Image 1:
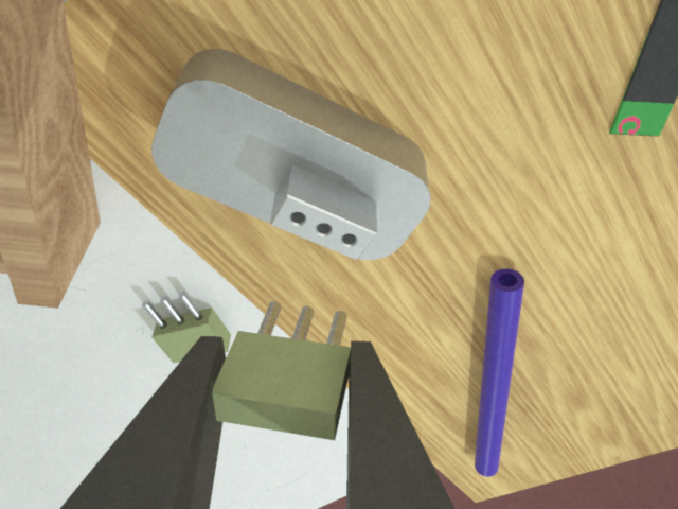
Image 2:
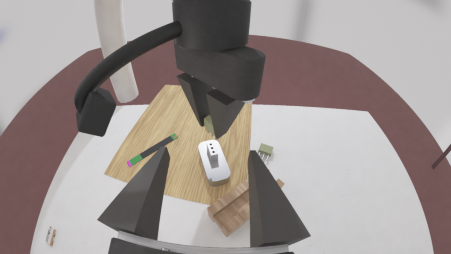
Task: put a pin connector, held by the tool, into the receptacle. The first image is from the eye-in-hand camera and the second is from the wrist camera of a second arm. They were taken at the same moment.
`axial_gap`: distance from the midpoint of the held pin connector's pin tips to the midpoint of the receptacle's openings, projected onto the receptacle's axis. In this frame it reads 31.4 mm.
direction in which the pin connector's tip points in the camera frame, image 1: [0.17, -0.59, 0.79]
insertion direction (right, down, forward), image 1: [0.03, -0.67, 0.74]
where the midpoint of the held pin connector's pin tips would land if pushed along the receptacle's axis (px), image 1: [314, 227]
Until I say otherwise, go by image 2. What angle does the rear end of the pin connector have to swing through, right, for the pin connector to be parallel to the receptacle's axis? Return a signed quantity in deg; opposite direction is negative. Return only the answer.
-2
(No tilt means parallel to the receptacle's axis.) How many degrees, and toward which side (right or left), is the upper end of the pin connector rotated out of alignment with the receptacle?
2° to the right
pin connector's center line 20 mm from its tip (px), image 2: [212, 127]
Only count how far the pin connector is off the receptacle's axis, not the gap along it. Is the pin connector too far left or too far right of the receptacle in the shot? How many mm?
Right, 1 mm
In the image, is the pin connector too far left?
No
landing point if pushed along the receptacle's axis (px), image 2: [212, 149]
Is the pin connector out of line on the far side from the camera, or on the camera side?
On the camera side, 2 mm.
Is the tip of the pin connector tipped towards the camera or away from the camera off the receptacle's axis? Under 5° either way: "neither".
away
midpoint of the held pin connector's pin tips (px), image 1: [307, 310]
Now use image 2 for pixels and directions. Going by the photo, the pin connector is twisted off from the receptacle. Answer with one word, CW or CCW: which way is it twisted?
CCW
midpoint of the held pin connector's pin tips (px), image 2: [212, 135]
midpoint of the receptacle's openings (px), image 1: [323, 229]
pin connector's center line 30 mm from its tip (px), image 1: [275, 410]
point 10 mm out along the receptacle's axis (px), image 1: [322, 253]
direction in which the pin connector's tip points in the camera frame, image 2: [-0.07, 0.59, 0.80]
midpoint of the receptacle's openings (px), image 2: [212, 148]
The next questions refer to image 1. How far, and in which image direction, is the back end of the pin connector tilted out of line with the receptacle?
9° to the left
